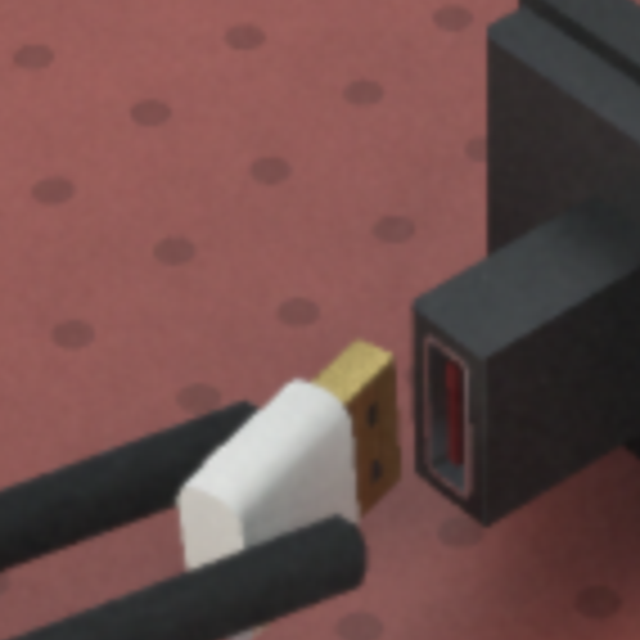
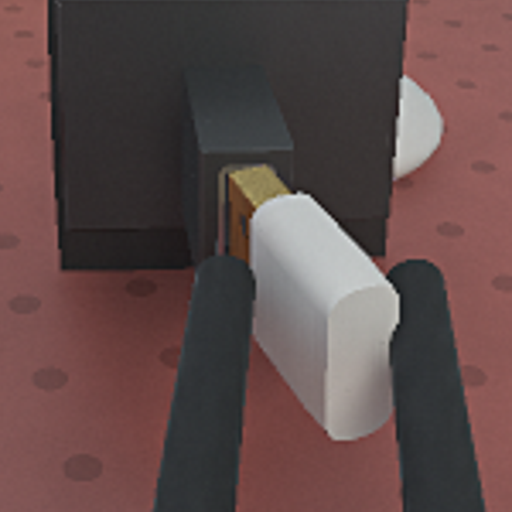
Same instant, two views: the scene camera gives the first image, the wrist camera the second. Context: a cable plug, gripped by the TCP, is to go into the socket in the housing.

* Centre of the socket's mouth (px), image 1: [447, 418]
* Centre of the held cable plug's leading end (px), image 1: [379, 409]
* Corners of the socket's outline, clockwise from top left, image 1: [428, 339], [464, 367], [465, 493], [430, 466]
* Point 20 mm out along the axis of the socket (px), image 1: [320, 493]
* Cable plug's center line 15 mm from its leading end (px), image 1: [305, 481]
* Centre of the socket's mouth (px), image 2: [246, 229]
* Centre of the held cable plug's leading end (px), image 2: [249, 228]
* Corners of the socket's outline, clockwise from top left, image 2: [224, 171], [269, 170], [266, 283], [223, 285]
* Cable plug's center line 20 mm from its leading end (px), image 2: [313, 308]
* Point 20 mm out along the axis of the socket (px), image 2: [268, 308]
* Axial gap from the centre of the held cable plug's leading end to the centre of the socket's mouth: 10 mm
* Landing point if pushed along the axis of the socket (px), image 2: [239, 193]
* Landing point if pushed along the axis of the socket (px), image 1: [440, 373]

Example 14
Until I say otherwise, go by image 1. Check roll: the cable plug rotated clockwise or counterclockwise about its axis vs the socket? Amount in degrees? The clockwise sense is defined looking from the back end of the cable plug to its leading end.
2° counterclockwise

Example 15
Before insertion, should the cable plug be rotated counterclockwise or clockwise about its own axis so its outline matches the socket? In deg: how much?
2° clockwise

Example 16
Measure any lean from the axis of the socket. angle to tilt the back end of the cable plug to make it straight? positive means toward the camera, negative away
-9°

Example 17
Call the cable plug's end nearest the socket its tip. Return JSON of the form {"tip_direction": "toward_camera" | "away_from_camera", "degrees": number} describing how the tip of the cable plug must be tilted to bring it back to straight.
{"tip_direction": "toward_camera", "degrees": 9}

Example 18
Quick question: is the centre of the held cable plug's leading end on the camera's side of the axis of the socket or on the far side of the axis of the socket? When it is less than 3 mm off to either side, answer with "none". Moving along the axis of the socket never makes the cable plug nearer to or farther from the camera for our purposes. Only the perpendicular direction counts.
Camera's side

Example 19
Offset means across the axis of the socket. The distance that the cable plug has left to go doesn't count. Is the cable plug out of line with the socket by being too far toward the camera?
Yes

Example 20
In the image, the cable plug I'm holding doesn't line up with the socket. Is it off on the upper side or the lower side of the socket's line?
upper

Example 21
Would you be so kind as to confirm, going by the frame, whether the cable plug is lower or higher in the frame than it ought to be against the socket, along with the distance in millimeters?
Higher, 5 mm

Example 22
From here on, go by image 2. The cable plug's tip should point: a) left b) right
b
